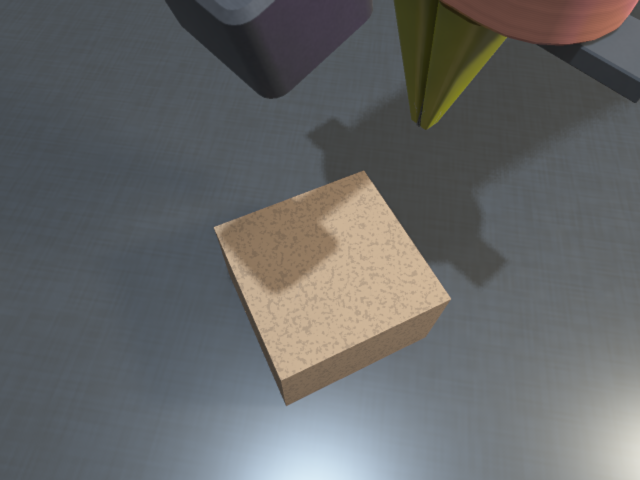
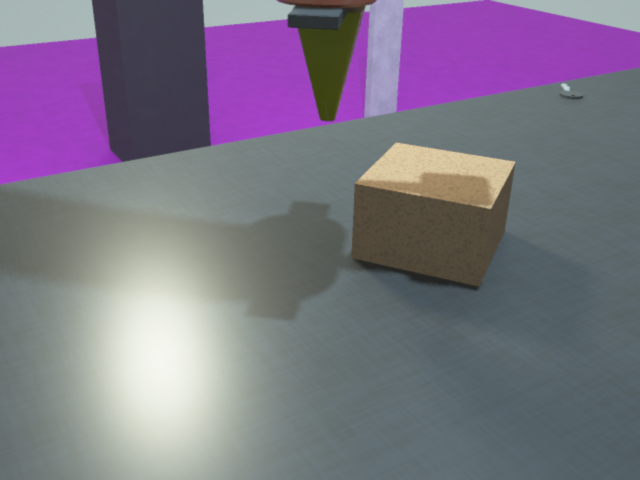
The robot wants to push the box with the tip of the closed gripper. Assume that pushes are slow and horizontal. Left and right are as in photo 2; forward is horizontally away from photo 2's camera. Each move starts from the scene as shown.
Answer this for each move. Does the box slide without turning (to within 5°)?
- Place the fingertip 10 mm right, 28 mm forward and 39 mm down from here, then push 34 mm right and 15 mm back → Yes.
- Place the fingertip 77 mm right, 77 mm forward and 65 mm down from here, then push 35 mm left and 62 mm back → No.
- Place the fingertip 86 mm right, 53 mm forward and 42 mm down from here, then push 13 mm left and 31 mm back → Yes.
